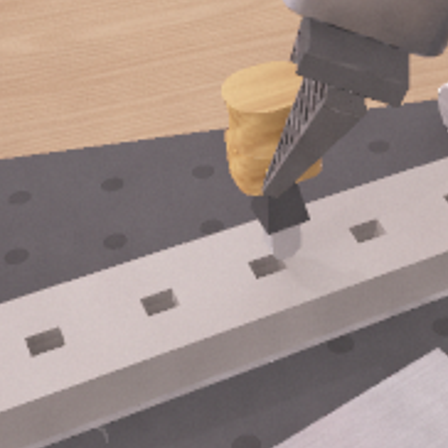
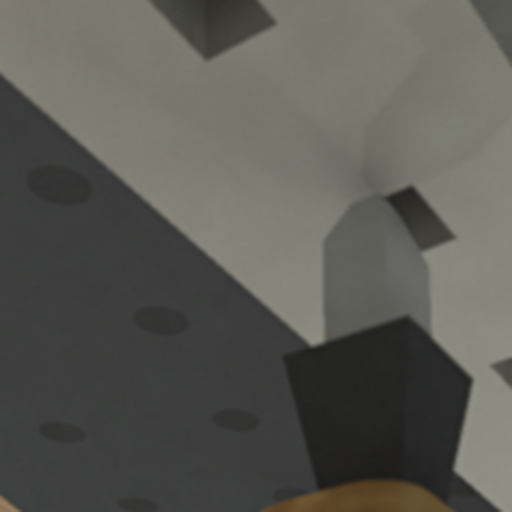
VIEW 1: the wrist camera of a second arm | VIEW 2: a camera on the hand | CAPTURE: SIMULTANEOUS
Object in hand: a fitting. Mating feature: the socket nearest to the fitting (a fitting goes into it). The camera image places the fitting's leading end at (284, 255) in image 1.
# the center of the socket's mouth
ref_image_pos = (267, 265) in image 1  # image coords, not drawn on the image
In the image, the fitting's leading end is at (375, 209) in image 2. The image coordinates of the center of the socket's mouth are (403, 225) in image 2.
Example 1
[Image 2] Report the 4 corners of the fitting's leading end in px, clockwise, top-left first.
(351, 203), (378, 192), (399, 215), (372, 224)
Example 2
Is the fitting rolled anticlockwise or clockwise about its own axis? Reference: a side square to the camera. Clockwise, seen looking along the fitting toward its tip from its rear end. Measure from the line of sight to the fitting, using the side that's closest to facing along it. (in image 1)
Anticlockwise
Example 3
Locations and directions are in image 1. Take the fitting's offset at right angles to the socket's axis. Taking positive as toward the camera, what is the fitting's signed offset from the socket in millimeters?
-2.0 mm
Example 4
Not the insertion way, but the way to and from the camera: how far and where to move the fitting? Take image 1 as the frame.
2.0 mm closer to the camera
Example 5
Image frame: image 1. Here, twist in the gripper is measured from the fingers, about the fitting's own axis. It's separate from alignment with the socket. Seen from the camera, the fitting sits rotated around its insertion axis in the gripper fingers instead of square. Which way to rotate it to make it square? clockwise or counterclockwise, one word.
clockwise
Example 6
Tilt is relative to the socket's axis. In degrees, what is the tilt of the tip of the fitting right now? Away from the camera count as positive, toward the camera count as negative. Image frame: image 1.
-2.2°
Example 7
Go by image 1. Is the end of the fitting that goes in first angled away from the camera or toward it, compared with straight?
toward
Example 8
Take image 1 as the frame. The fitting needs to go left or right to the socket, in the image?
Left
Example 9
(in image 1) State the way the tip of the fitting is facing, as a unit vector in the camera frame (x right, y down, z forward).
[0.02, 0.71, 0.70]
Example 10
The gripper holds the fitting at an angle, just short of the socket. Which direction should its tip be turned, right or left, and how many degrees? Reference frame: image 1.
Left, 2.4 degrees
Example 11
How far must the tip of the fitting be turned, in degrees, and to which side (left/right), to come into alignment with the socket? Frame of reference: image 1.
2.4 degrees, left
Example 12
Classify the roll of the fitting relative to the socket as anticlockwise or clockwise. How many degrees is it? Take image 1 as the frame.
Clockwise, 0.2 degrees
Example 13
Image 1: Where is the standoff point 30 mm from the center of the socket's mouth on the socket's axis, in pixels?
(263, 184)
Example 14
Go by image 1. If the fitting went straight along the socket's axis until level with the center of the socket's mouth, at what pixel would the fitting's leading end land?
(284, 259)
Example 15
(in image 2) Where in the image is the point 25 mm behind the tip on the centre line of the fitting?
(382, 474)
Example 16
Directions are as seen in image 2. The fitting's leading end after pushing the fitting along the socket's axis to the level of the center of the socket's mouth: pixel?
(374, 195)
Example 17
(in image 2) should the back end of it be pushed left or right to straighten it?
right
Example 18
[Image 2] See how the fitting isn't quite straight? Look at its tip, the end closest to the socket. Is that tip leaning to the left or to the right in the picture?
Right
